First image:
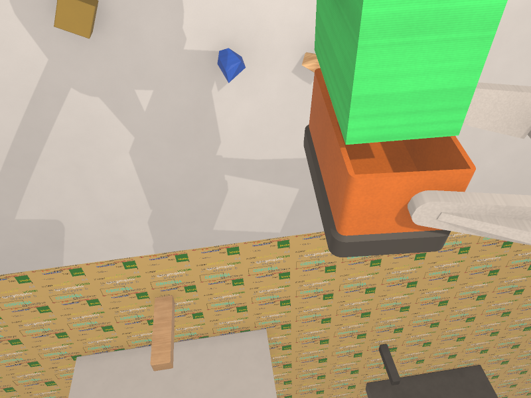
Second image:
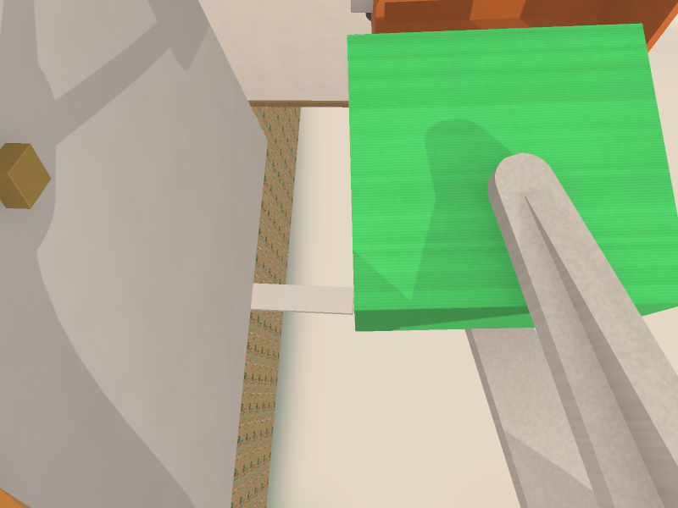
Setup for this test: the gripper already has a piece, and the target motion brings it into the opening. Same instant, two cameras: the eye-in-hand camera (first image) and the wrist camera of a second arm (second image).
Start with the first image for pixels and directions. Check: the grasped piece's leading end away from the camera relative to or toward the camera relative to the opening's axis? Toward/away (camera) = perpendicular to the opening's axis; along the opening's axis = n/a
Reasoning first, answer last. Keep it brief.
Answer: The first image: leading end at [376, 87], opening at [384, 112]
The second image: leading end at [475, 76], opening at [511, 53]
Let g be the gap along the axis, d the offset away from the first image's camera, and s the offset to the right in the first image
s ≈ -4.5 mm
In the first image it looks 7.9 mm out along the axis: 0.84 g + 0.54 d + 0.01 s = 7.9
In the second image it looks 3.2 mm out along the axis: 0.81 g - 0.39 d - 0.44 s = 3.2
Solving: g = 4.9 mm, d = 7.1 mm
=> away
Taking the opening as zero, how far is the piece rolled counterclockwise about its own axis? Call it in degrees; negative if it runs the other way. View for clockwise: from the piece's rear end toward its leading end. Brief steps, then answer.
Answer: Across its leading end, its midline runs from [327, 90] to [425, 83]
Matched to the opening, that would run from [327, 91] to [425, 82]
So it's rolled about 1° clockwise
=> -1
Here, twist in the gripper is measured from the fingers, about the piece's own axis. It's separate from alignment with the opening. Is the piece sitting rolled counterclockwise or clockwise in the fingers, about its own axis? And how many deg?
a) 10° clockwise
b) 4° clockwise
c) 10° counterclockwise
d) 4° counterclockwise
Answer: d
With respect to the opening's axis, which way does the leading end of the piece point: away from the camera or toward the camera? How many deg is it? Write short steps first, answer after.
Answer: Leading end at [376, 87]
20 mm back along its center line: [386, 29]
If it were straight, that would be at [389, 29]
The difference has a component of 0.8 px toward the camera
At about 1.39 px/mm, that's 0.8 / 1.39 = 0.6 mm
Its rear end leans asin(0.6 / 20) = 2° that way, so its leading end points away from the camera
=> away, 2°
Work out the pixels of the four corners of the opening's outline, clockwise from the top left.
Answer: [318, 70], [406, 67], [470, 168], [354, 174]
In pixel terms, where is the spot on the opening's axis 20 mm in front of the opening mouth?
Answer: [398, 57]
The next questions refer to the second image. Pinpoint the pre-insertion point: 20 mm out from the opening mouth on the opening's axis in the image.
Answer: [521, 130]
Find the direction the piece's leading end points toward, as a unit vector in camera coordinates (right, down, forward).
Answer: [-0.02, -0.97, 0.25]
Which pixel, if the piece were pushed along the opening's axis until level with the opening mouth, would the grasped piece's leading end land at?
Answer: [474, 58]
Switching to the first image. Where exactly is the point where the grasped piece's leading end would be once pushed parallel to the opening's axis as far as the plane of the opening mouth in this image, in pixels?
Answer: [373, 99]
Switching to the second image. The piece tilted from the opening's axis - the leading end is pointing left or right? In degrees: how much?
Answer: 0°
